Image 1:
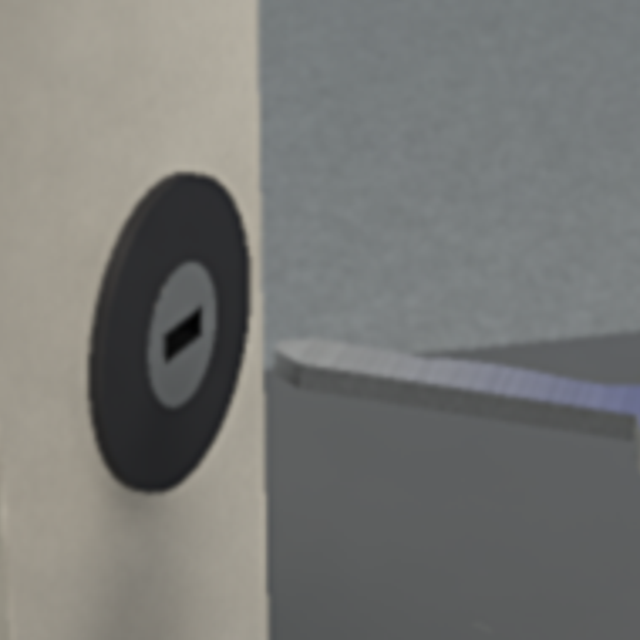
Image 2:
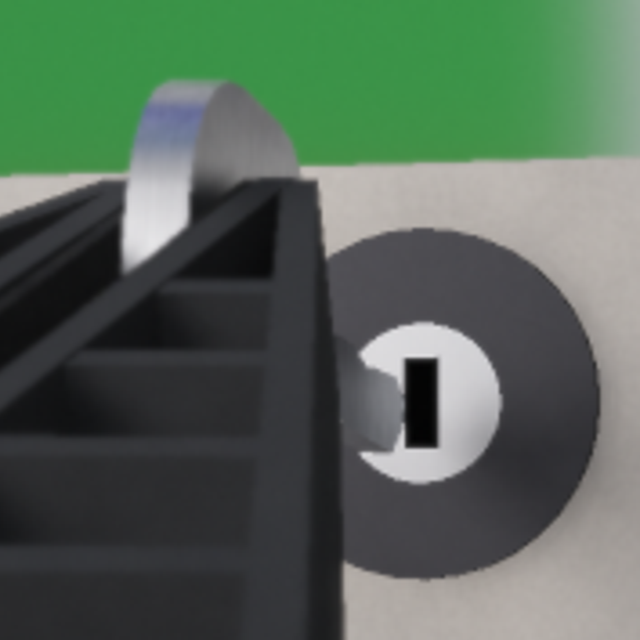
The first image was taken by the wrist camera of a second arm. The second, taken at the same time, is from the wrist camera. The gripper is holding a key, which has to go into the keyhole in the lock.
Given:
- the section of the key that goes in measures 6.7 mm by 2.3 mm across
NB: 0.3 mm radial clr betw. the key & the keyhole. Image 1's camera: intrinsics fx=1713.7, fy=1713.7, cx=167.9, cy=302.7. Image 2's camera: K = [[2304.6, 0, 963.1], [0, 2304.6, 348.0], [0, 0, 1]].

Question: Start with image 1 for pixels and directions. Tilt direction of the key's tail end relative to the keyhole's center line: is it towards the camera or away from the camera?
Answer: Away
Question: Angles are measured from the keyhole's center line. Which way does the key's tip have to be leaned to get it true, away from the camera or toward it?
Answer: Away
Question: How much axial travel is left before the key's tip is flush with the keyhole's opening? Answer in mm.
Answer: 9.5 mm
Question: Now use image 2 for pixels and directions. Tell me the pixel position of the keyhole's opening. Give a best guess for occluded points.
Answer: [421, 402]
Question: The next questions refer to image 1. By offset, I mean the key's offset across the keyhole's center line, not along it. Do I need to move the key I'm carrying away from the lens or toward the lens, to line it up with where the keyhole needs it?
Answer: I need to move it away from the lens.
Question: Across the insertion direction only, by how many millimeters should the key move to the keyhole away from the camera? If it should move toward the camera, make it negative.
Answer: +1.1 mm
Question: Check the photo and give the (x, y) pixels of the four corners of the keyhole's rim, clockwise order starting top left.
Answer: [162, 334], [201, 305], [202, 334], [164, 365]
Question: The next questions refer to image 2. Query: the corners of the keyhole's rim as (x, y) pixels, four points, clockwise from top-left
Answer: [403, 358], [438, 357], [439, 447], [404, 449]
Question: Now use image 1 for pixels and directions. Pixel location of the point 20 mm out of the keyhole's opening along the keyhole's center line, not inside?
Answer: [400, 371]
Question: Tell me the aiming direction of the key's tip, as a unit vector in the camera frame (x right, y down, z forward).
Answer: [-0.94, -0.13, 0.32]
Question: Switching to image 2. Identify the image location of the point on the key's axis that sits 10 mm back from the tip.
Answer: [356, 392]
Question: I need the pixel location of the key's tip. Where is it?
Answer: [388, 414]
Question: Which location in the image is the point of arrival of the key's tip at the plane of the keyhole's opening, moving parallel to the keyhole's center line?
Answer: [421, 418]
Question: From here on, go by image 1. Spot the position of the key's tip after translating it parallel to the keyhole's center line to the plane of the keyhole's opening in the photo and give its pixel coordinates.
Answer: [176, 339]
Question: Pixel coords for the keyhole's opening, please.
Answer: [182, 334]
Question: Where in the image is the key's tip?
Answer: [277, 356]
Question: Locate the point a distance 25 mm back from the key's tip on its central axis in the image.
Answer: [579, 402]
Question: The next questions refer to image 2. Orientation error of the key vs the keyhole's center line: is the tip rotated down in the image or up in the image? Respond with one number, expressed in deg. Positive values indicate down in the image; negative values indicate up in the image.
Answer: 7.2
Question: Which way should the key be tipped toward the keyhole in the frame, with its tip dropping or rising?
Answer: rising
